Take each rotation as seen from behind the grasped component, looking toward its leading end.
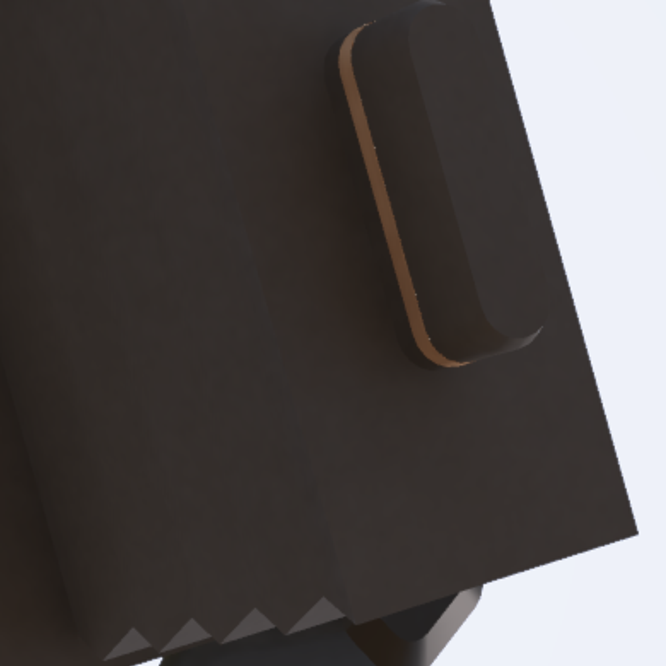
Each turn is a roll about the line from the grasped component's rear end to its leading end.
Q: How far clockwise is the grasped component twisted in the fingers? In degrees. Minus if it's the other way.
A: -31
